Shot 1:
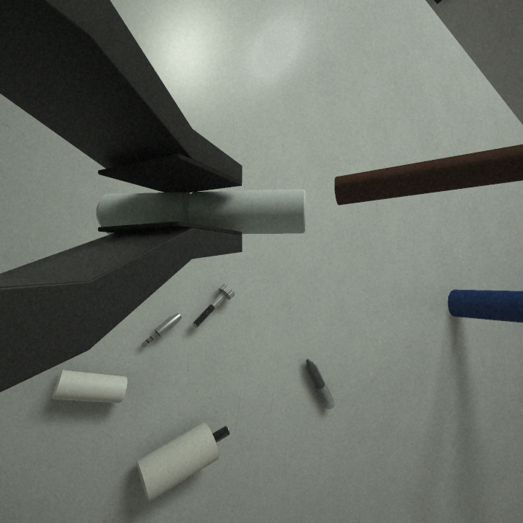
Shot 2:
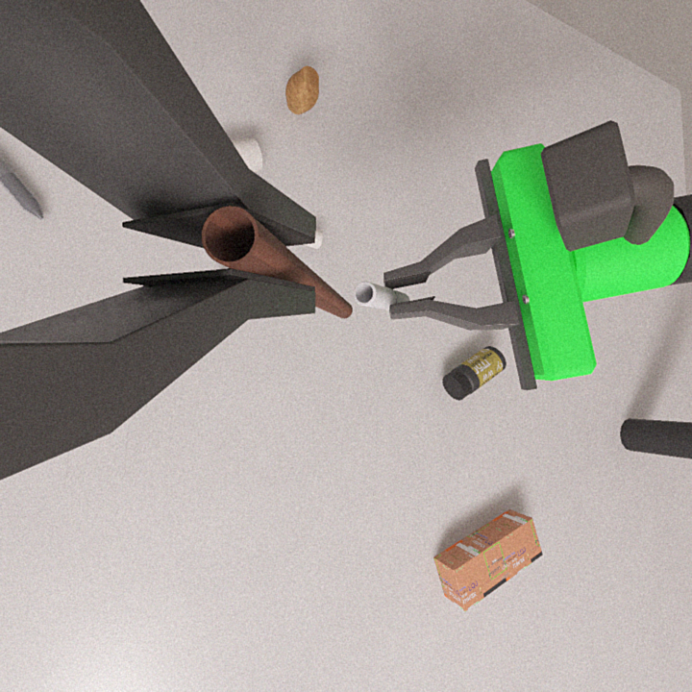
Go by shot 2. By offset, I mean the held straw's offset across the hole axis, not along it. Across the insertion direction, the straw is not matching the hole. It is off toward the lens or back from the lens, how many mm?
Back from the lens, 4 mm.
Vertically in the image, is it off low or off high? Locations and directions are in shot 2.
Low
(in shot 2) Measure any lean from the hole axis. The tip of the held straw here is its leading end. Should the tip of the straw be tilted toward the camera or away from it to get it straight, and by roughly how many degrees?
Toward the camera, 19°
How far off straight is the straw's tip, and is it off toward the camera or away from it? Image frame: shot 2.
19°, away from the camera
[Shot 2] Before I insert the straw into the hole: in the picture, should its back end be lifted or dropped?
Dropped
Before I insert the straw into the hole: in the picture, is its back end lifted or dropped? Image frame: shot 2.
Lifted
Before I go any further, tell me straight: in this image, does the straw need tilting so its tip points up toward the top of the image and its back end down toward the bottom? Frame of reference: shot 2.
Yes
